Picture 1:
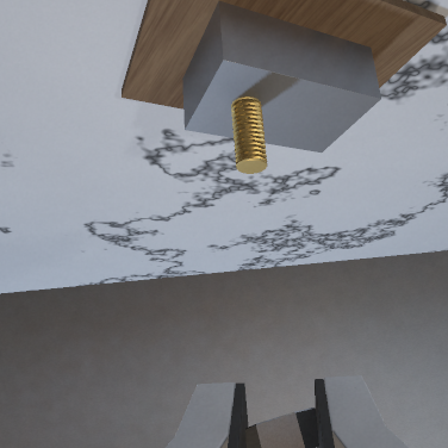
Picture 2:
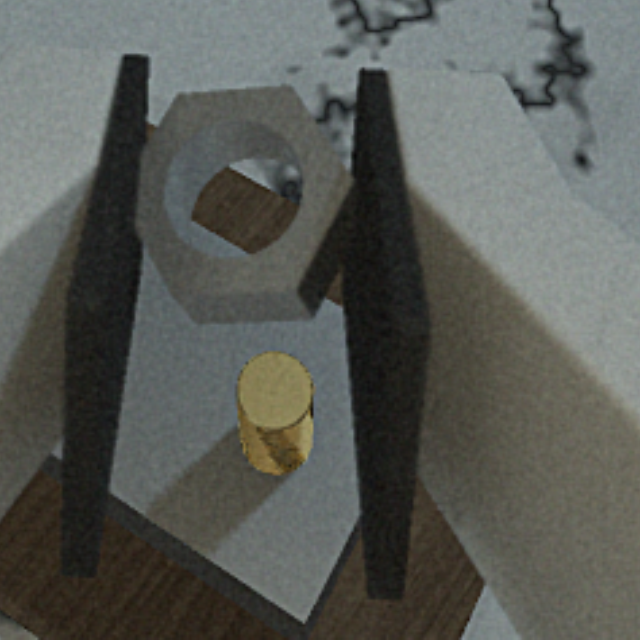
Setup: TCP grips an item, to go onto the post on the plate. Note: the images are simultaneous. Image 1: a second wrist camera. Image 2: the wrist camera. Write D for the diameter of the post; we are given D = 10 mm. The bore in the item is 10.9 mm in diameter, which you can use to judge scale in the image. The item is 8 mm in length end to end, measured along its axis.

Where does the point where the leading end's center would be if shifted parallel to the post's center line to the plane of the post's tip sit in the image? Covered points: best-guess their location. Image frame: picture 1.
(253, 155)
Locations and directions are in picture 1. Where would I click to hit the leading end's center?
(278, 418)
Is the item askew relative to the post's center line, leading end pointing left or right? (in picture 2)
Right
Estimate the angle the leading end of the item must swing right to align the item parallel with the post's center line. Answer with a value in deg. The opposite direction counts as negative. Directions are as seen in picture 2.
-10
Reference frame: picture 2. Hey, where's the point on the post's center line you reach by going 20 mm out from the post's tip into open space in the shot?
(274, 337)
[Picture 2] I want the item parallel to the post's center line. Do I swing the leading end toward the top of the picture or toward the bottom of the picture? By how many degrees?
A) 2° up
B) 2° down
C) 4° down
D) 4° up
C
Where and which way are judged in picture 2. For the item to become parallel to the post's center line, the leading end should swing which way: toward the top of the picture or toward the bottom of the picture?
Down
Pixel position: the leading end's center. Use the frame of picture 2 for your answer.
(255, 222)
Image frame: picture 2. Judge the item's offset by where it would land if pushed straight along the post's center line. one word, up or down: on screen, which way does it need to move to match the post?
up
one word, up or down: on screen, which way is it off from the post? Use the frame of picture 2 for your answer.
down
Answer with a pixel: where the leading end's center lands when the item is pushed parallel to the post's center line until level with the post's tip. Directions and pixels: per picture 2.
(264, 452)
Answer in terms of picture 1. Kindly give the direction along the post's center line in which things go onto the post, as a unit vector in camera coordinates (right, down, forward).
[-0.11, -0.94, 0.33]
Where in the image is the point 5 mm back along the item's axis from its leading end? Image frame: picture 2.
(242, 202)
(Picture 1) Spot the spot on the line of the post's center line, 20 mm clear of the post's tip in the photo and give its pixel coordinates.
(257, 228)
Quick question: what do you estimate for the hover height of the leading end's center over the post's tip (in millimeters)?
71.6
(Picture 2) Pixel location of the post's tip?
(275, 389)
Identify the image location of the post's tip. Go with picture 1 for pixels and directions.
(251, 167)
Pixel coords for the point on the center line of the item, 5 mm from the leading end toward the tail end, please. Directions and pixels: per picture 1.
(283, 440)
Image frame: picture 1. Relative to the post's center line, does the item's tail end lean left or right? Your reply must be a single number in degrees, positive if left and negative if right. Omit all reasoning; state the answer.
-10
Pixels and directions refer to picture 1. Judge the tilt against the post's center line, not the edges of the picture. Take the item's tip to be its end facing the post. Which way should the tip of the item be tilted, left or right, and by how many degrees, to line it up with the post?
Right, 10 degrees
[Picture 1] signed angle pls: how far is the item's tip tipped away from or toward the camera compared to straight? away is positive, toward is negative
+5°
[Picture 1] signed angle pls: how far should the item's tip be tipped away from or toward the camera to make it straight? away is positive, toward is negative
-5°
